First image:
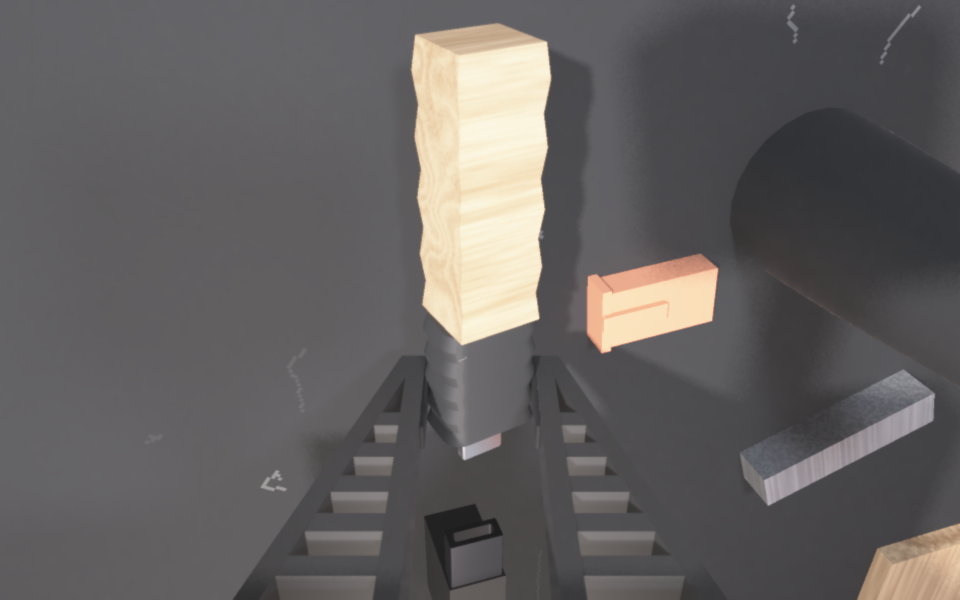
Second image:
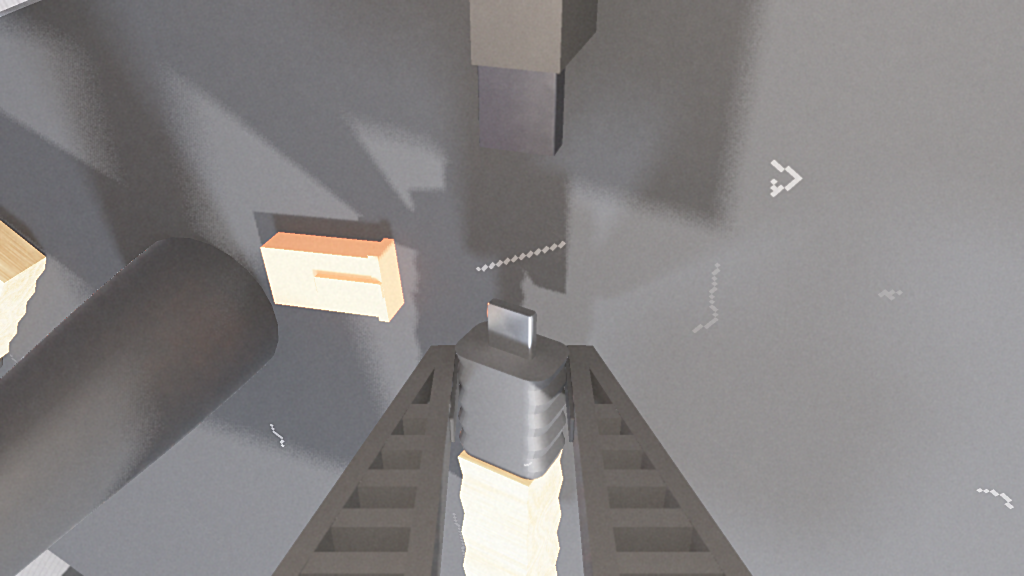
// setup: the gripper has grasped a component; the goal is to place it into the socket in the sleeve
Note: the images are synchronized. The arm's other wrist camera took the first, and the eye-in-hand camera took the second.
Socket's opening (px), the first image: (473, 532)
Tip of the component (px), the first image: (480, 449)
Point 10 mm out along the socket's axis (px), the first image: (473, 497)
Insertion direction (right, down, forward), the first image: [0.00, 0.85, 0.53]
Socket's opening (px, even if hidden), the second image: (521, 145)
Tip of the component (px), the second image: (511, 307)
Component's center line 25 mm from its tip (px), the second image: (511, 427)
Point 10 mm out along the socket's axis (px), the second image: (520, 207)
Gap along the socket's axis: 0.0259 m
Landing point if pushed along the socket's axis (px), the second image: (512, 154)
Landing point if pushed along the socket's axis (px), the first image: (479, 546)

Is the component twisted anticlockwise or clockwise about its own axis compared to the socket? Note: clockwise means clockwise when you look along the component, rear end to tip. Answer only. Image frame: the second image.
Anticlockwise

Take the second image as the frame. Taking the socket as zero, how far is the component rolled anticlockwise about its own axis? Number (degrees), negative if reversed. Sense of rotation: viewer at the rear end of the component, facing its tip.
12.5

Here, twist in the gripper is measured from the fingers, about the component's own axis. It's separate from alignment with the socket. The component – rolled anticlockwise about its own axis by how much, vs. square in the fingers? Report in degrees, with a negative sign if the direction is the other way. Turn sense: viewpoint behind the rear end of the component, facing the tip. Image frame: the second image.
30.4

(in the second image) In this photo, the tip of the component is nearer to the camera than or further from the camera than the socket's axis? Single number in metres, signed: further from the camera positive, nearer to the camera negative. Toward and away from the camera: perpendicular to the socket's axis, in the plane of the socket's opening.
-0.0034

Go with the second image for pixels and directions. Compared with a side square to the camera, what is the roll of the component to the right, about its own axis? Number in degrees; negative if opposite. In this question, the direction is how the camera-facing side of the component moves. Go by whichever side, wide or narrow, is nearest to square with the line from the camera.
-30.4

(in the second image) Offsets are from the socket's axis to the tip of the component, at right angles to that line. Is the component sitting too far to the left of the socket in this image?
Yes

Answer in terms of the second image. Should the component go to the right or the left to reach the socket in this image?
The right

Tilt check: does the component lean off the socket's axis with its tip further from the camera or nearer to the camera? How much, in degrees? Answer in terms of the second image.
0.3° further
